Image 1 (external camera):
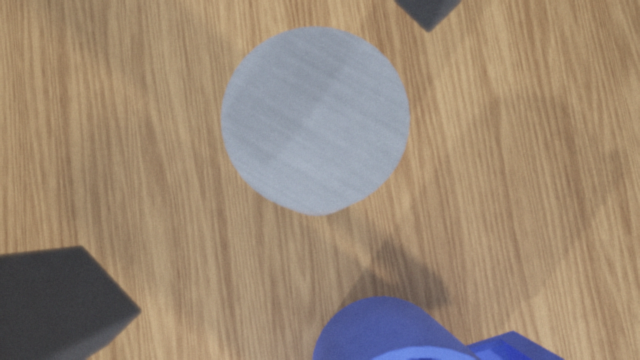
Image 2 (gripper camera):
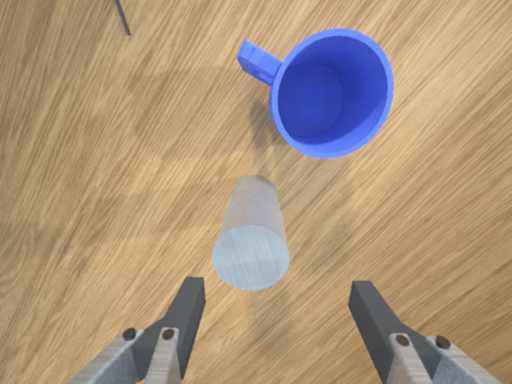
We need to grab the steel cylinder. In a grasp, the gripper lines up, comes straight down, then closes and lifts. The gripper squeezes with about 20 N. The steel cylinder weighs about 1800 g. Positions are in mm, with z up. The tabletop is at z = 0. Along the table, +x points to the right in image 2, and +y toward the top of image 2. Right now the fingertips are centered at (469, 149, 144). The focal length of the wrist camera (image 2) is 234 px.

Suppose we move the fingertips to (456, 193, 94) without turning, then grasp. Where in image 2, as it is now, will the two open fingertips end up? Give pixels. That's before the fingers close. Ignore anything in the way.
(197, 184) and (312, 186)

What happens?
The fingers miss it, and close on air.
